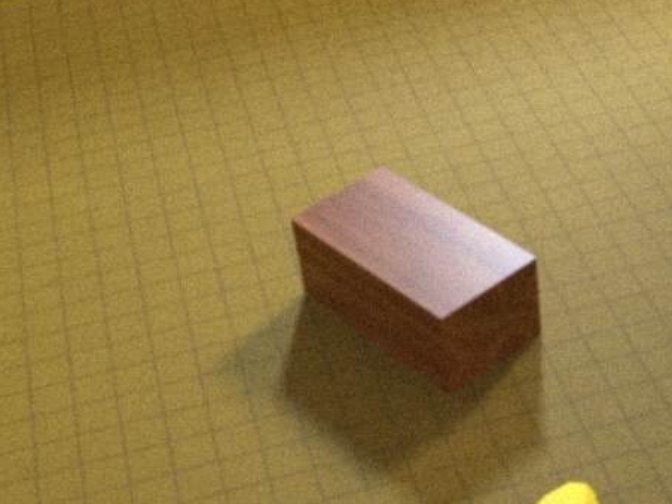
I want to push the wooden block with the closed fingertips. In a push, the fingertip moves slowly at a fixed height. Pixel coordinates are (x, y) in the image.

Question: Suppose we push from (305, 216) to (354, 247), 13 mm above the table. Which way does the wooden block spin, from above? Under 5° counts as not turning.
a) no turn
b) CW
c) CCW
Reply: a
